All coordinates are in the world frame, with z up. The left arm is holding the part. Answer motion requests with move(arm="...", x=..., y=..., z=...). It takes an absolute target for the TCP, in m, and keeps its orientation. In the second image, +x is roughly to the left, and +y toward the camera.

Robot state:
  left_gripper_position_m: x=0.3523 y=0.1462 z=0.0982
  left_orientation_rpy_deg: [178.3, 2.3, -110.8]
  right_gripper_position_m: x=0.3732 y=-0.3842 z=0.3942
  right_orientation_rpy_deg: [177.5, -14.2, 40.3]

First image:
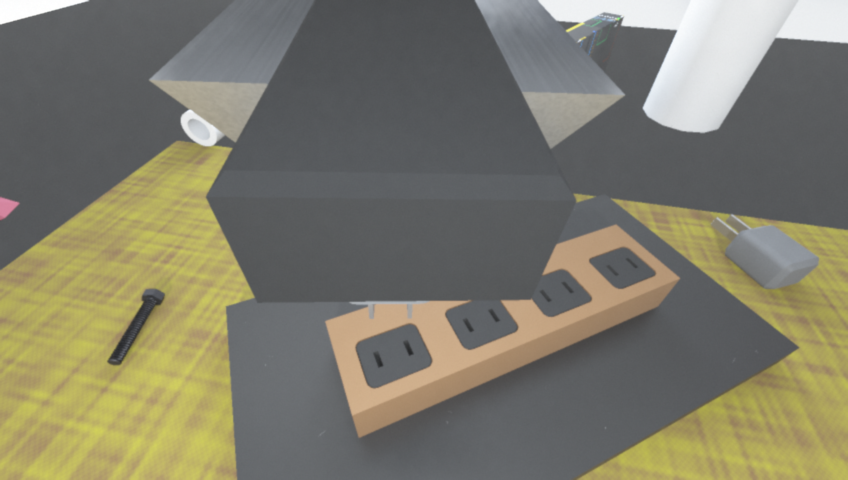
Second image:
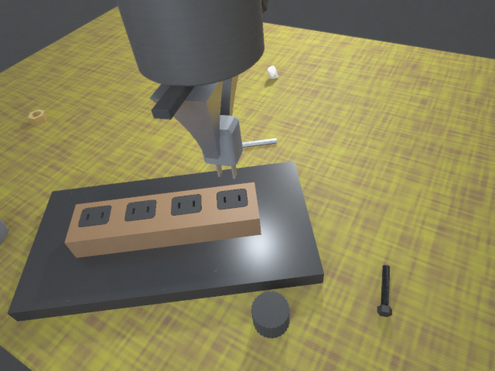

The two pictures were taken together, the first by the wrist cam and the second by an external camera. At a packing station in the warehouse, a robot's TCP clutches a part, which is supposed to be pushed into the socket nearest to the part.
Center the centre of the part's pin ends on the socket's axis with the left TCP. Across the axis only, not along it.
move(arm="left", x=0.3522, y=0.1463, z=0.0982)
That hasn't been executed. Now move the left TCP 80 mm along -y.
move(arm="left", x=0.3523, y=0.0662, z=0.0982)
